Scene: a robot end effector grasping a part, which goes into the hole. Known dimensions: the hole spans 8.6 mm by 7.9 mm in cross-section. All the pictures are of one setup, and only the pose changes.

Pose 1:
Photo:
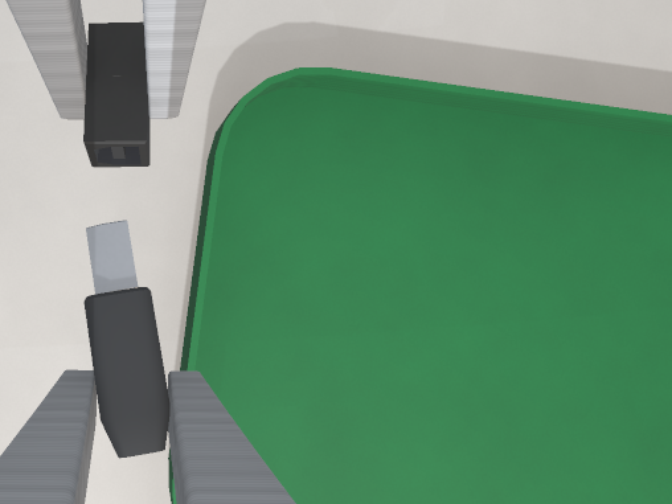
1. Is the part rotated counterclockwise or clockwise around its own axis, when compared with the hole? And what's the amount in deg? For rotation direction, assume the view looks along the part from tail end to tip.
Clockwise, 4 deg
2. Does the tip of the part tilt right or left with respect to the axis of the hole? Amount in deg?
Left, 10 deg
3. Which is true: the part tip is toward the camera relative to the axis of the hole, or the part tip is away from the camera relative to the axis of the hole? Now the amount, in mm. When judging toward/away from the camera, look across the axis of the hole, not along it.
Away, 3.4 mm
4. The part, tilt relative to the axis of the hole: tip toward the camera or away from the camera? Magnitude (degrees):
Toward, 3 deg

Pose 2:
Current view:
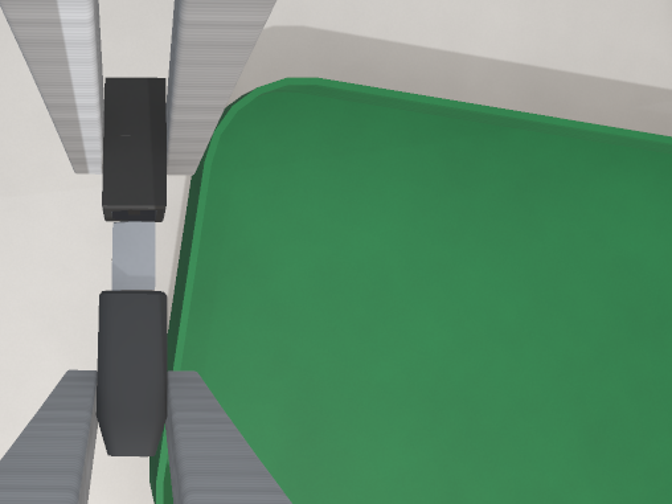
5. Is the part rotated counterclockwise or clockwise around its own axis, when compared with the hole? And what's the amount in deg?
0 deg
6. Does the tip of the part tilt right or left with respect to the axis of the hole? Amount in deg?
0 deg
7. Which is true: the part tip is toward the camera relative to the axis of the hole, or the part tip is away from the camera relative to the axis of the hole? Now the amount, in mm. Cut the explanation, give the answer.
0.0 mm
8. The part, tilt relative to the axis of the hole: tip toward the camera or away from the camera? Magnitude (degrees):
0 deg

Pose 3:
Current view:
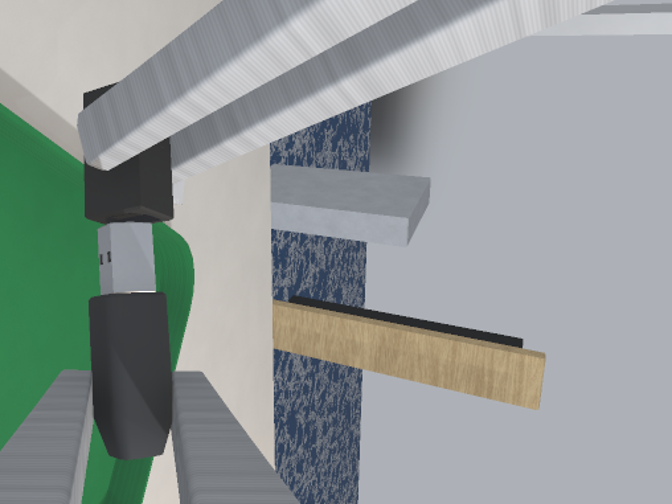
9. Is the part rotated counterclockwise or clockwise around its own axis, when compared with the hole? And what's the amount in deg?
Counterclockwise, 32 deg
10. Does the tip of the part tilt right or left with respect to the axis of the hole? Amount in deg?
Left, 2 deg
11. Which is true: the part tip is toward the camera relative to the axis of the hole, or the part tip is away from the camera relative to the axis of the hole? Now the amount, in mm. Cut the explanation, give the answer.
Toward, 0.6 mm
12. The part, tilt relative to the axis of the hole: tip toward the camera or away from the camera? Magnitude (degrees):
Toward, 5 deg

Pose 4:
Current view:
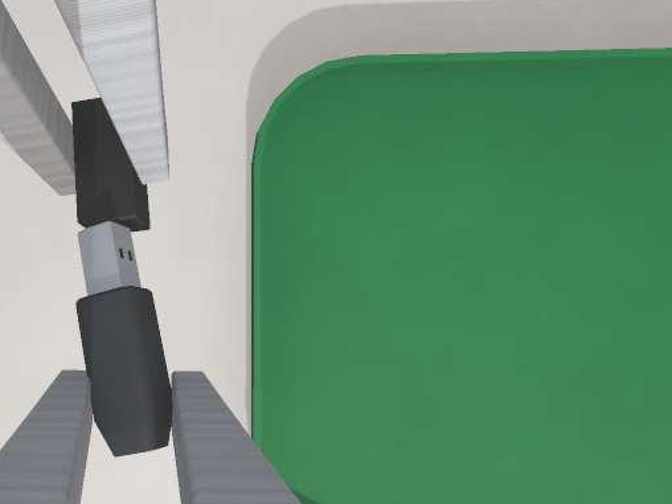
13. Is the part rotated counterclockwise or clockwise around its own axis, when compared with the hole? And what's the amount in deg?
Counterclockwise, 12 deg
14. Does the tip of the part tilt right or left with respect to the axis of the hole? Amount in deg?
Left, 6 deg
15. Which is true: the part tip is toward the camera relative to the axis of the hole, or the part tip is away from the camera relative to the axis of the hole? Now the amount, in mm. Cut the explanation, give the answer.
Toward, 4.4 mm
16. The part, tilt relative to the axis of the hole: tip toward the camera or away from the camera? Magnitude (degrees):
Away, 2 deg
